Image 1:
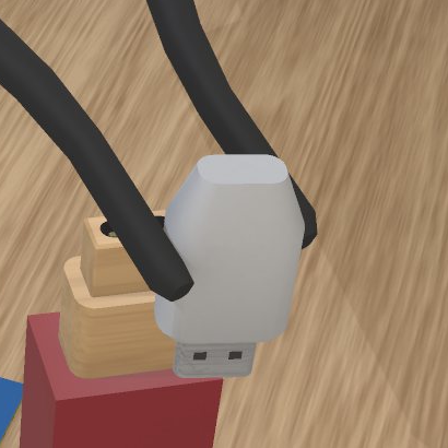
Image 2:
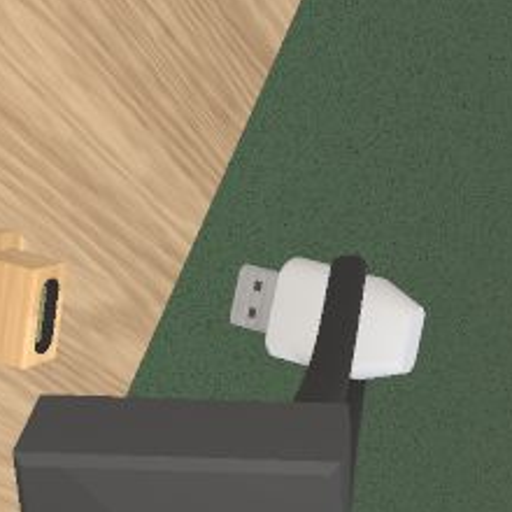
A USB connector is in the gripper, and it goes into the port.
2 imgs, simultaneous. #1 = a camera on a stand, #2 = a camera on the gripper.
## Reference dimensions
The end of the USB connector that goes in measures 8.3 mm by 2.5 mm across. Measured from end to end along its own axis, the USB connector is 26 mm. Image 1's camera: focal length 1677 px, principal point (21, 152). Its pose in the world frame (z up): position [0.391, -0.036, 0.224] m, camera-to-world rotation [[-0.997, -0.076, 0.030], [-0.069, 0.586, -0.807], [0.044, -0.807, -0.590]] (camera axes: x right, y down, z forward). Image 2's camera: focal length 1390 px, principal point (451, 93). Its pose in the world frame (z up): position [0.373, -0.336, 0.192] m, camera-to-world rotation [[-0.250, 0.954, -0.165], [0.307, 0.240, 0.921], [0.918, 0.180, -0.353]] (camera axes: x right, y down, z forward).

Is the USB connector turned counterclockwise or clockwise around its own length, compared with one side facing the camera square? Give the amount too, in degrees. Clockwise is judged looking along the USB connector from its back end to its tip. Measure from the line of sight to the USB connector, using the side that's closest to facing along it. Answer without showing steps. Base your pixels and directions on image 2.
9 deg counterclockwise
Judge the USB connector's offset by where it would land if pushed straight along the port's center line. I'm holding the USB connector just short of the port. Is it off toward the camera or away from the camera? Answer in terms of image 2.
It's off away from the camera.
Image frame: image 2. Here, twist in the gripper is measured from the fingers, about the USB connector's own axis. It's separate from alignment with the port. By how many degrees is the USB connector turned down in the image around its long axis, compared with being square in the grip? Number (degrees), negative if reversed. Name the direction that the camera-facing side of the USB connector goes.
-28
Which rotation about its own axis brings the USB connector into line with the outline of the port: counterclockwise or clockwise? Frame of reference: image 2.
counterclockwise
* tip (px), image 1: (212, 370)
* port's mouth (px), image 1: (136, 226)
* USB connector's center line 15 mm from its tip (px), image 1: (228, 259)
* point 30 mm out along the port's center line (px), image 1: (159, 15)
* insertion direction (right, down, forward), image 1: [-0.04, 0.81, 0.59]
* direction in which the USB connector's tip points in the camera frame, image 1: [-0.04, 0.81, 0.59]
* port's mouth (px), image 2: (46, 316)
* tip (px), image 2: (238, 293)
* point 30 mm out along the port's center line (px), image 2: (274, 381)
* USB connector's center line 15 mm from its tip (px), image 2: (336, 319)
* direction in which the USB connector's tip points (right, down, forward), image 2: [-0.92, -0.18, 0.35]
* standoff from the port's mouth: 6.7 mm
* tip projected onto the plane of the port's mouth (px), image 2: (195, 282)
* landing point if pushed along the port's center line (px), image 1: (205, 417)
